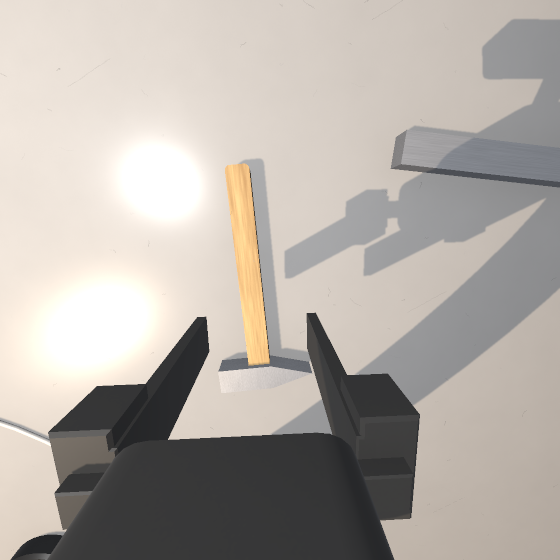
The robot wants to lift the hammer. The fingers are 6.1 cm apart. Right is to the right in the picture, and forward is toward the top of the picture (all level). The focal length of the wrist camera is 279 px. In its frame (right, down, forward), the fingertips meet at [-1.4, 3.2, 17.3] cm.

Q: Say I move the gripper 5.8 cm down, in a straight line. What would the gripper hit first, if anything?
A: Nothing
